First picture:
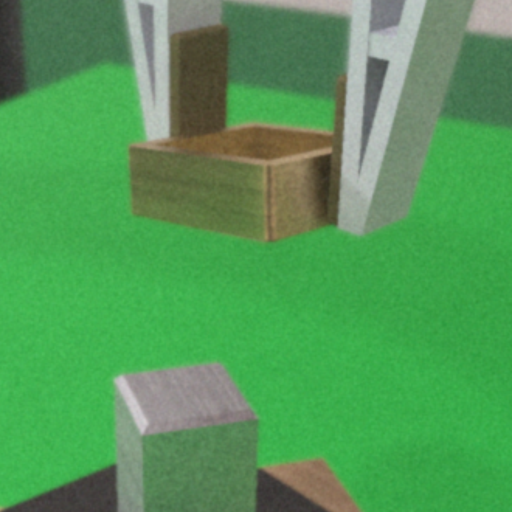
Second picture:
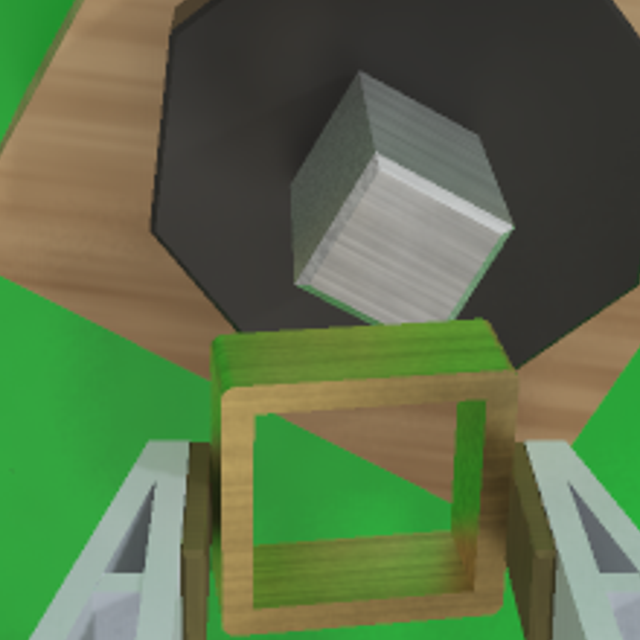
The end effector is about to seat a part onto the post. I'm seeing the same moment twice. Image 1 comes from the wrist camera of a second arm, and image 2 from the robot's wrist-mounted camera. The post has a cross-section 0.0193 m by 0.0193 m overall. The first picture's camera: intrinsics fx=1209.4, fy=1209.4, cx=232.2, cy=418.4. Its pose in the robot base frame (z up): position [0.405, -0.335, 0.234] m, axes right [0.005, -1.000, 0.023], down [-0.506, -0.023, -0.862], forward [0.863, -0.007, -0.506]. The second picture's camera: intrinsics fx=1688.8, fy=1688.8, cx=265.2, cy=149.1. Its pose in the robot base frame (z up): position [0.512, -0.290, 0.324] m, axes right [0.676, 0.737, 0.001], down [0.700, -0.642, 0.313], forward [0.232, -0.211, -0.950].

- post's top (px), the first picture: (184, 391)
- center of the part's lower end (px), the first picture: (261, 211)
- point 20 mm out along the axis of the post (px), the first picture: (185, 279)
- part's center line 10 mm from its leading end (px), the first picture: (261, 145)
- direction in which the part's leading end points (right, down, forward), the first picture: [0.02, 0.93, 0.37]
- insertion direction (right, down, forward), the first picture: [-0.02, 0.86, 0.51]
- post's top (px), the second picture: (404, 259)
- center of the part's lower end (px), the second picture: (348, 447)
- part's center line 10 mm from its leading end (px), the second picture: (366, 503)
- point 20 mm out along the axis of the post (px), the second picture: (419, 329)
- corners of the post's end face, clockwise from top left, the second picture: (379, 169), (501, 234), (428, 347), (308, 284)
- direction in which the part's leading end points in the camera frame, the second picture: [-0.13, -0.39, 0.91]
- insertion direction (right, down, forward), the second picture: [0.00, -0.31, 0.95]
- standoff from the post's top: 31.2 mm
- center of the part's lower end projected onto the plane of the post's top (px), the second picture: (336, 323)
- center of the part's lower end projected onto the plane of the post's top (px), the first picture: (254, 391)

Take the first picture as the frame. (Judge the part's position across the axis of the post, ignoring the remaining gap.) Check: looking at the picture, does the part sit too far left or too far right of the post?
Too far right

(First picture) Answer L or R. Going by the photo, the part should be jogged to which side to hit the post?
L

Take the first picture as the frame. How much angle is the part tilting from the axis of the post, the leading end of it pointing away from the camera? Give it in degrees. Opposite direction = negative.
-8.5

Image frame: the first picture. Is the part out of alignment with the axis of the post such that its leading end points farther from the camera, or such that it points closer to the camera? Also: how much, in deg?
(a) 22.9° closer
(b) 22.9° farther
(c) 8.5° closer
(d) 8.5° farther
c

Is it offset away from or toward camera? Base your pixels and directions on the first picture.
Away

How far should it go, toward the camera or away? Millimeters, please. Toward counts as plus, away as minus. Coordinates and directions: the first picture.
+0.6 mm

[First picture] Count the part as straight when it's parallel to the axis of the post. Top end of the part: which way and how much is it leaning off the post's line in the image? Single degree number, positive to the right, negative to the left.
-2.3°

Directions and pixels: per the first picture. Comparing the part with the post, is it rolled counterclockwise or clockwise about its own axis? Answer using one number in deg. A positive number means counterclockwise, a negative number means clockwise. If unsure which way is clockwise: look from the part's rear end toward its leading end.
29.3

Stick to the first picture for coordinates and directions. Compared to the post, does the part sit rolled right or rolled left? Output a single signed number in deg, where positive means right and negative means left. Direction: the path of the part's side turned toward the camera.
29.3
